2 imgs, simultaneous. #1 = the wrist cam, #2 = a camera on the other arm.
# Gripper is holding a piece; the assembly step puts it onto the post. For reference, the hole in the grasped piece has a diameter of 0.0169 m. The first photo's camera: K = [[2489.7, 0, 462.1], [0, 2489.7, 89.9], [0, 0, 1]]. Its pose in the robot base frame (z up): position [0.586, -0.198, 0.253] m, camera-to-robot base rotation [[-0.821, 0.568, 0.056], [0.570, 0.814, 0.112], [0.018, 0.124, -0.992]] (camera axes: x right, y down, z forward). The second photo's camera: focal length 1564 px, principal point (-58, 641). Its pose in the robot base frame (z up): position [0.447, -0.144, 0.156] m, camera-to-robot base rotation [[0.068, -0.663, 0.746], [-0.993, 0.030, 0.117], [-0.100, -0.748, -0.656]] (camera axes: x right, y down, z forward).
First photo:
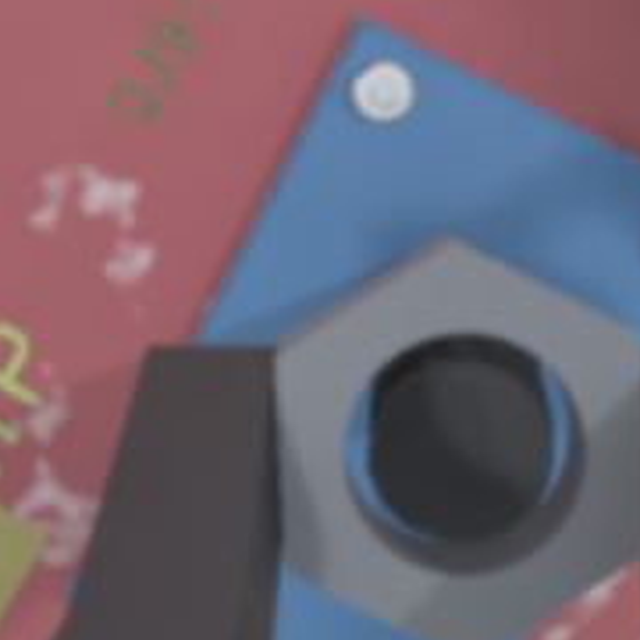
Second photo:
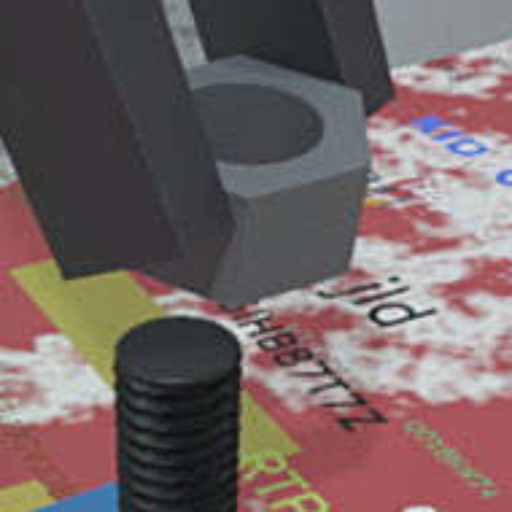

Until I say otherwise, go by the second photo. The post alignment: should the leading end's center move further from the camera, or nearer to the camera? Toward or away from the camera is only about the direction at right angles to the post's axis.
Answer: further

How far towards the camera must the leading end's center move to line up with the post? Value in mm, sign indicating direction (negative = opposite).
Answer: -3

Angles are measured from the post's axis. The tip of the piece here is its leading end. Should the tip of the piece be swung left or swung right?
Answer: It should be swung right.

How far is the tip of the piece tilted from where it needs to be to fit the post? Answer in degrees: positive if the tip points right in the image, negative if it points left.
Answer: -6°

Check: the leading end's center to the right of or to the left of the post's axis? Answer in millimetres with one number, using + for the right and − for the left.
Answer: 6

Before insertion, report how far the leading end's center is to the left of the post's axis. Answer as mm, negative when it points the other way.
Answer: -6

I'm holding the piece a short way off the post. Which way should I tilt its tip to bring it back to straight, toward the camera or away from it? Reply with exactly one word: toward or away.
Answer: toward

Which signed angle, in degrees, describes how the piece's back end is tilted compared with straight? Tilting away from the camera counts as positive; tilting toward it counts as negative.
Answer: -6°
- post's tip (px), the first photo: (461, 454)
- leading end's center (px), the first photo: (455, 430)
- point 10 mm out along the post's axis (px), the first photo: (464, 489)
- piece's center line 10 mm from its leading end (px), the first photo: (462, 447)
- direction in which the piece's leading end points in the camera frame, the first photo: [-0.05, 0.01, 1.00]
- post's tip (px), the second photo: (177, 346)
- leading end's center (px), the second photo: (228, 233)
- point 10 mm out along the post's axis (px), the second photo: (177, 271)
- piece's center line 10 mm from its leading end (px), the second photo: (239, 153)
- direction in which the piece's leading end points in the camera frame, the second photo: [0.01, 0.67, 0.74]
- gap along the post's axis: 16 mm
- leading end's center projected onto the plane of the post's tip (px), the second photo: (225, 356)
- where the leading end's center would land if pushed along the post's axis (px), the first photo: (452, 378)
